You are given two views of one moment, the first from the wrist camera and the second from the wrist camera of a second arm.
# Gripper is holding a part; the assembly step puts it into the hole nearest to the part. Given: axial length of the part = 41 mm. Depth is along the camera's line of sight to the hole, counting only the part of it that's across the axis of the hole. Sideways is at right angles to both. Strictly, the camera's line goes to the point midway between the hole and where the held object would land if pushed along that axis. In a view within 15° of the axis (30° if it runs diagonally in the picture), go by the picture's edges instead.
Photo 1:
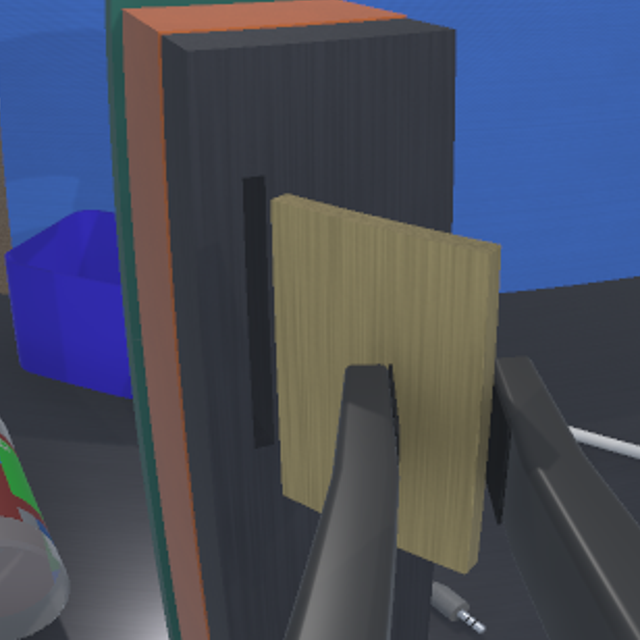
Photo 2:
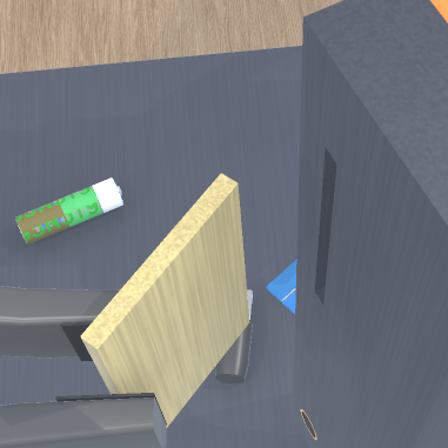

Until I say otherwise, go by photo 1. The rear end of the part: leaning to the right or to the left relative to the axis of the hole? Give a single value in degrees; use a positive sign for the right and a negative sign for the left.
23
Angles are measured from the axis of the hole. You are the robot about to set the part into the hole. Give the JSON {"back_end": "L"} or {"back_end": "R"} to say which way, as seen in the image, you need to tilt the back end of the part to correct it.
{"back_end": "L"}
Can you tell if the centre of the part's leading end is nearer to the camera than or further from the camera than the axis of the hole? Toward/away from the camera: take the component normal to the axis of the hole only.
Nearer
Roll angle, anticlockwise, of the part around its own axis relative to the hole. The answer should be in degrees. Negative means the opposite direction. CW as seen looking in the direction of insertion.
0
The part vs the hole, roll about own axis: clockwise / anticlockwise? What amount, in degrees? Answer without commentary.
0°
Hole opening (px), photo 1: (258, 323)
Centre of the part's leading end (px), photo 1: (283, 357)
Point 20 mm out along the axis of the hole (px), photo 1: (296, 368)
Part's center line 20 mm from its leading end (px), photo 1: (373, 392)
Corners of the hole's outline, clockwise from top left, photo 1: (242, 178), (265, 175), (274, 444), (254, 448)
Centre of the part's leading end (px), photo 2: (237, 258)
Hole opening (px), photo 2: (324, 237)
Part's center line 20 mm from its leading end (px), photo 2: (182, 325)
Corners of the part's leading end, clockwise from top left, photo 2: (221, 172), (238, 182), (250, 322), (237, 313)
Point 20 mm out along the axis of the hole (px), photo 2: (245, 273)
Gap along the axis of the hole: 20.5 mm
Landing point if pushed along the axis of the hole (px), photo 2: (319, 220)
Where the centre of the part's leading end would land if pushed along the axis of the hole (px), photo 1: (245, 311)
